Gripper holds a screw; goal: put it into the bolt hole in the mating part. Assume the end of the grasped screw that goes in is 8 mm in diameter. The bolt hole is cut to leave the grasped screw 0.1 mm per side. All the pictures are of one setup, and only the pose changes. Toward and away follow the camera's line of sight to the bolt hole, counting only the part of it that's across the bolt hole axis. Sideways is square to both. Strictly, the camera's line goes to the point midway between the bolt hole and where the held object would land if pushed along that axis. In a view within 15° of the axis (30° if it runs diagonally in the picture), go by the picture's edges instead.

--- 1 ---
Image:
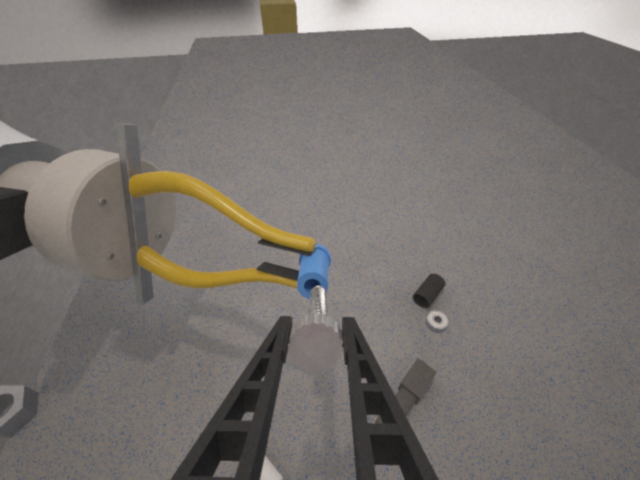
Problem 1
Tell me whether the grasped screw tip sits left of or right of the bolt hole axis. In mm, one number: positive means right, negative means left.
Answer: +3.2

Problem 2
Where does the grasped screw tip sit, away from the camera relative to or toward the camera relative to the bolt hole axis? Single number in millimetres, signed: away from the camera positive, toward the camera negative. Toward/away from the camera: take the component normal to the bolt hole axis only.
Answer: +3.4
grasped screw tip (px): x=318, y=293
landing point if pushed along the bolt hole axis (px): x=318, y=292

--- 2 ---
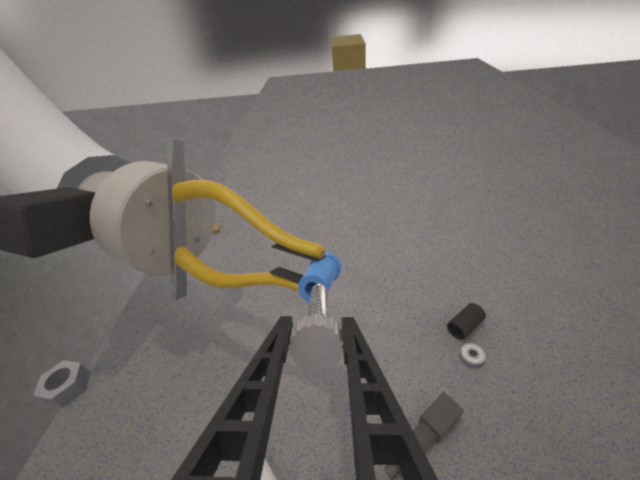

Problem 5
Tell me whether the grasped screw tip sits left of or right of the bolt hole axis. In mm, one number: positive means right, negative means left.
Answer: +3.3

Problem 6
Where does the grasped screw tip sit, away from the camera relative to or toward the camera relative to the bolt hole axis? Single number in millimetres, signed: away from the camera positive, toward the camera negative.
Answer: -2.0
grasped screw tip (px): x=319, y=291
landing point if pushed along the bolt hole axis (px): x=320, y=289

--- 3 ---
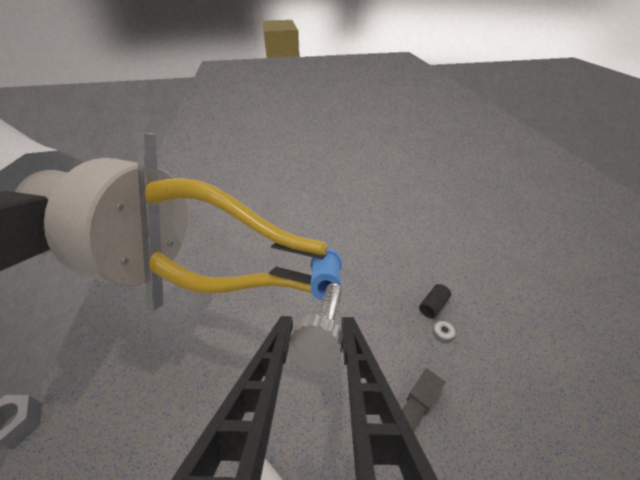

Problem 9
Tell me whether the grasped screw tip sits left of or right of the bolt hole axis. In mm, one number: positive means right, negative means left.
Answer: +4.2

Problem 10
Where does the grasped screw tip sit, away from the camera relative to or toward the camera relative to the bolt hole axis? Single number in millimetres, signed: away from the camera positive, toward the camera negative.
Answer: 0.0
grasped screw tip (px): x=334, y=290
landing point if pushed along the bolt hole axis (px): x=334, y=287

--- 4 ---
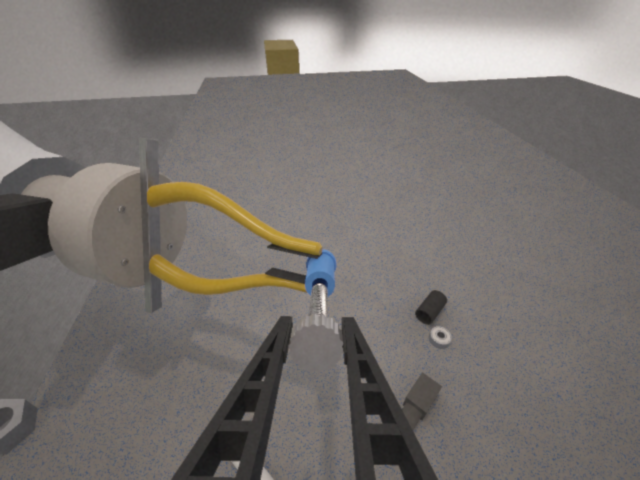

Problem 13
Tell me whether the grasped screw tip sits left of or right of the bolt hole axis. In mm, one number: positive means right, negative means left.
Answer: 0.0

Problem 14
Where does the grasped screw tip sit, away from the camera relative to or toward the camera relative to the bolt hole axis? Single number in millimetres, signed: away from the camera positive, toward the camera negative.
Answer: 0.0
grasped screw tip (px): x=319, y=291
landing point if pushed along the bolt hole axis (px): x=319, y=285

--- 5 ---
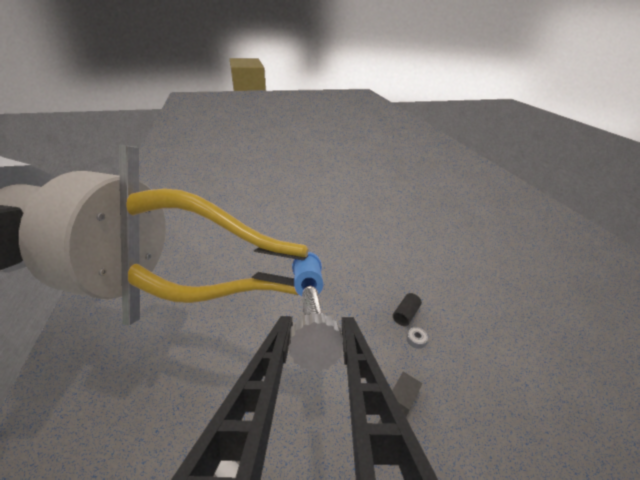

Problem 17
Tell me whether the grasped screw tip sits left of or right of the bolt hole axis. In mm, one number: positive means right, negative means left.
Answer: 0.0

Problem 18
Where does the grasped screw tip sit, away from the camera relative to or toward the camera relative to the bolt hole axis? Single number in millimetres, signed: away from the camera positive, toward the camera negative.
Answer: +0.1
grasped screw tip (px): x=310, y=293
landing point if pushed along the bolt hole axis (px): x=309, y=284

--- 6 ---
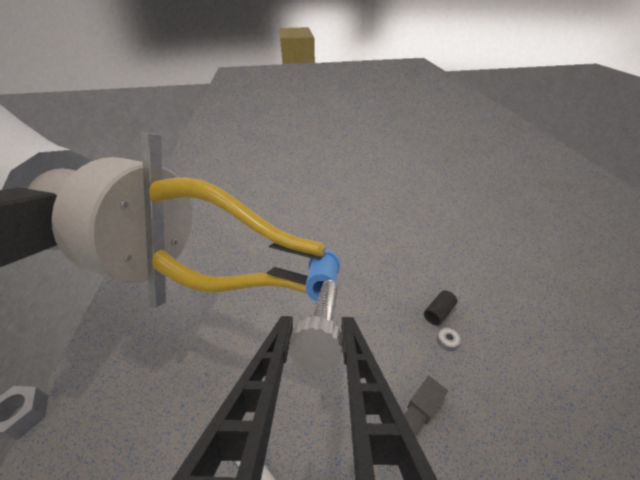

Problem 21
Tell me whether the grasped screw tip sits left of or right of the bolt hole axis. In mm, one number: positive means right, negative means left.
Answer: +4.4

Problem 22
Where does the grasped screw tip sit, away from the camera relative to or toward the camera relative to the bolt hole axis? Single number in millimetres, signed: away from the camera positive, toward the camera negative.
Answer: -2.2
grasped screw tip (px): x=330, y=286
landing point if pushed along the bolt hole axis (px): x=330, y=285

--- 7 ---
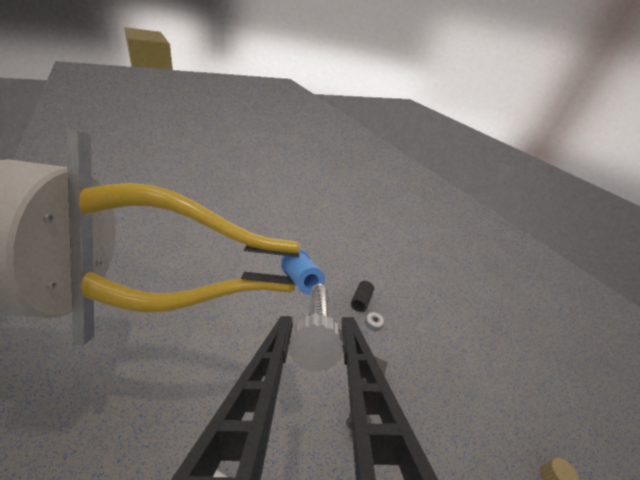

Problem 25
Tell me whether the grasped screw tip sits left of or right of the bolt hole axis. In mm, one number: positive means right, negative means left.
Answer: -0.1

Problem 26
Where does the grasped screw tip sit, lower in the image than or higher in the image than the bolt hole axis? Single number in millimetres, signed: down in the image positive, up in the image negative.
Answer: 0.0
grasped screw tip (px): x=319, y=291
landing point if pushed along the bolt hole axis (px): x=311, y=281

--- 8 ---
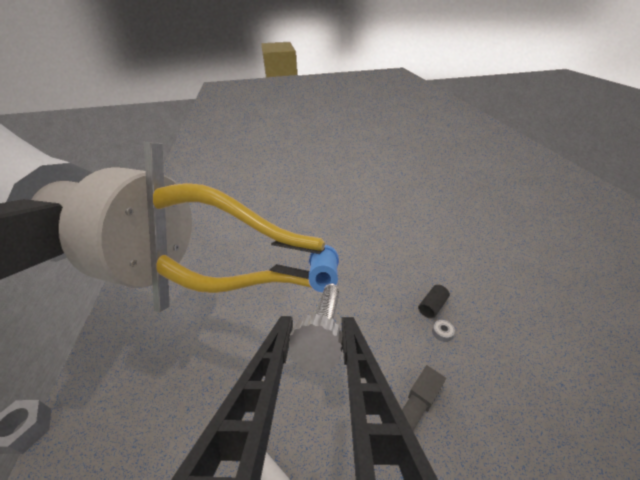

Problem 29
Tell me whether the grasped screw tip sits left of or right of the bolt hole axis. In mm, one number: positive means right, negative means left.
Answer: +4.4

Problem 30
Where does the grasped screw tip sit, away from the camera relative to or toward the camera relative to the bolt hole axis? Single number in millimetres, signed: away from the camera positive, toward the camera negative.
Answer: +0.9
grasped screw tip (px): x=331, y=291
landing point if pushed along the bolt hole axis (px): x=331, y=280
